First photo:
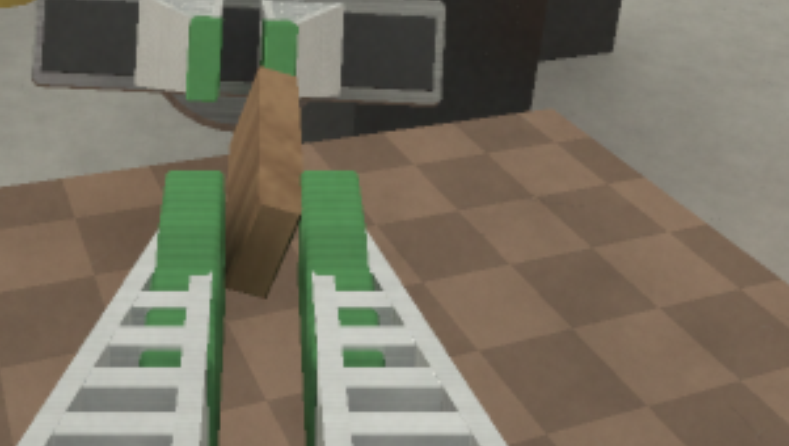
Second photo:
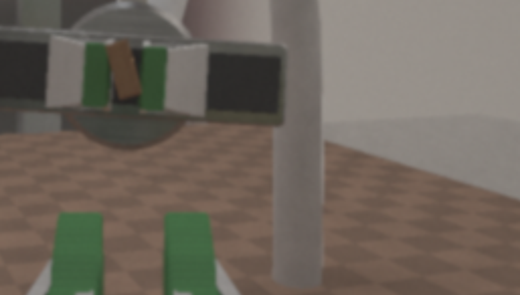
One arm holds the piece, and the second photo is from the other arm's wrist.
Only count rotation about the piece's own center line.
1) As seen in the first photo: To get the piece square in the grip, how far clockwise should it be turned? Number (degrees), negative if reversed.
-19
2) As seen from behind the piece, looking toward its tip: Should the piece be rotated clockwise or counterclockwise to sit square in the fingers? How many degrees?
counterclockwise, 19 deg
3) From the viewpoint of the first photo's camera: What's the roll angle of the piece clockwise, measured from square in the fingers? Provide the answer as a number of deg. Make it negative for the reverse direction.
19
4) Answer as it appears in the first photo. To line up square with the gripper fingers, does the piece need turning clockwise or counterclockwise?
counterclockwise
